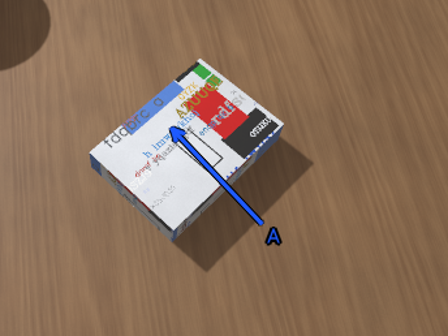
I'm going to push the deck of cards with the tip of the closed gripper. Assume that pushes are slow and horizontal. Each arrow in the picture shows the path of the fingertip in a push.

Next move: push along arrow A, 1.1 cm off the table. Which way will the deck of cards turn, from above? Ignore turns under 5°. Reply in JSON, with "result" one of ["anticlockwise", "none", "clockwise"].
{"result": "none"}
